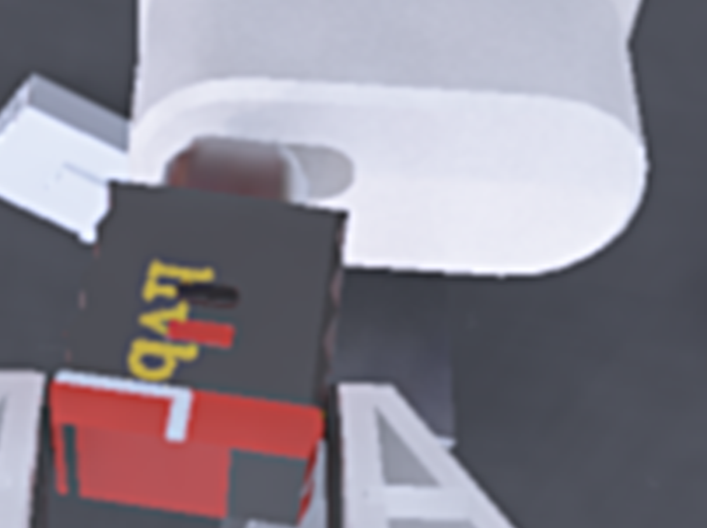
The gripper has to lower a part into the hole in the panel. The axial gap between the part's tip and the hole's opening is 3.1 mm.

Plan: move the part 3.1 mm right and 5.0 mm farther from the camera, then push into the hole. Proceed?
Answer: No. Tilt the part's rear end 5 degrees right, pivoting on its tip. Then make that move, and slide it straight in.
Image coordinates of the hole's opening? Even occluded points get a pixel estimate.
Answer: (275, 170)
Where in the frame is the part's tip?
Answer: (240, 155)
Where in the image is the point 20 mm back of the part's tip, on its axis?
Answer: (204, 339)
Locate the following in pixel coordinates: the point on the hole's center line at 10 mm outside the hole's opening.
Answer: (271, 257)
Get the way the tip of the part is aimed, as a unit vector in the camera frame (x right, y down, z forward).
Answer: [0.16, -0.74, 0.65]
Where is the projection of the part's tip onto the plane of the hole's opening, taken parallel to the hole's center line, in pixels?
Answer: (242, 129)
